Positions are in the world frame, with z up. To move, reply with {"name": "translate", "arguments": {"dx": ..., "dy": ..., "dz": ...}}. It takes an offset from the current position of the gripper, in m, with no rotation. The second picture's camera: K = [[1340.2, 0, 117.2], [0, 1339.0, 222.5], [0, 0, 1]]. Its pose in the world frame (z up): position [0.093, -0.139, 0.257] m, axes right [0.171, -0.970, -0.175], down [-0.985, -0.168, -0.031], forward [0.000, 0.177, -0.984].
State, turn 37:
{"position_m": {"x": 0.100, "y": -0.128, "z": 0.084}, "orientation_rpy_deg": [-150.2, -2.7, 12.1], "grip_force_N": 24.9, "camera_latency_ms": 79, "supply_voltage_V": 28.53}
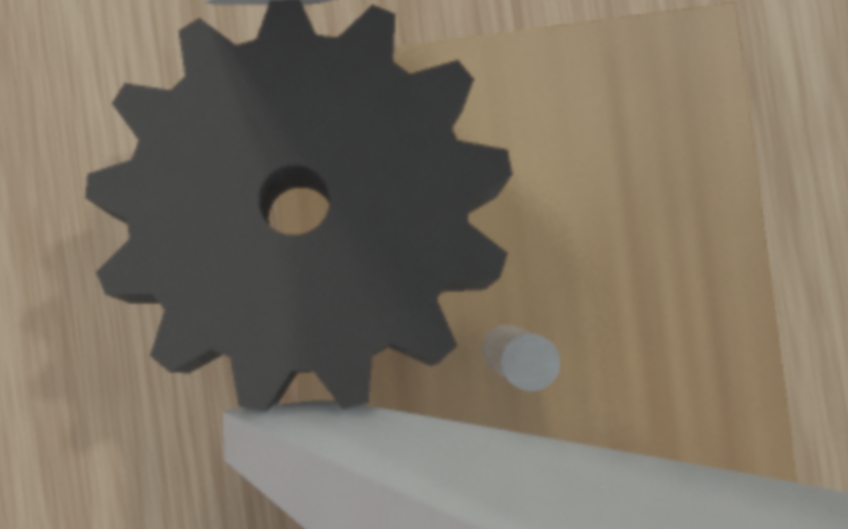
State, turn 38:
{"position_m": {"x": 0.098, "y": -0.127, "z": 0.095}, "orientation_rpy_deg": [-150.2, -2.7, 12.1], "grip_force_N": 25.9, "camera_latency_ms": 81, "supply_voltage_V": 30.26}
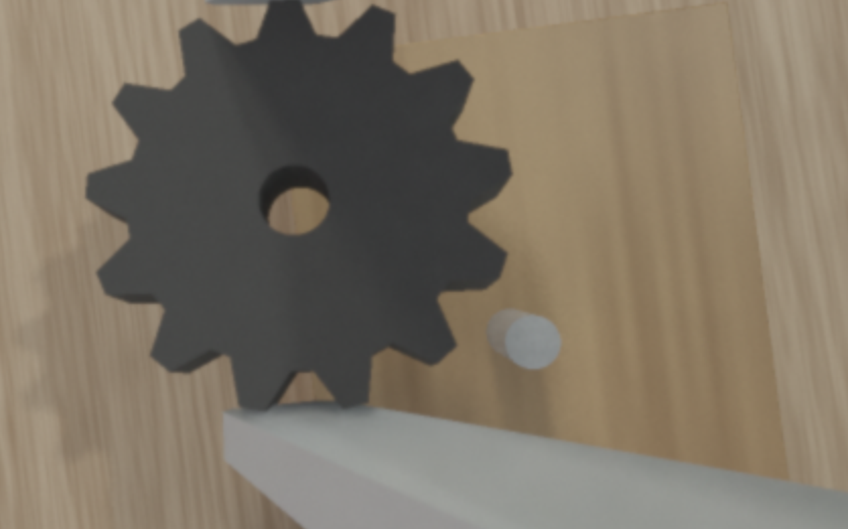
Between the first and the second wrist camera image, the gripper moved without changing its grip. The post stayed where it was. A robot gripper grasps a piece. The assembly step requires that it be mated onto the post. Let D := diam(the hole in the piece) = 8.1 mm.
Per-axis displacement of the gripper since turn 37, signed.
{"x": -0.002, "y": 0.001, "z": 0.011}
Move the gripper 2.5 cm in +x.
{"name": "translate", "arguments": {"dx": 0.025, "dy": 0.000, "dz": 0.000}}
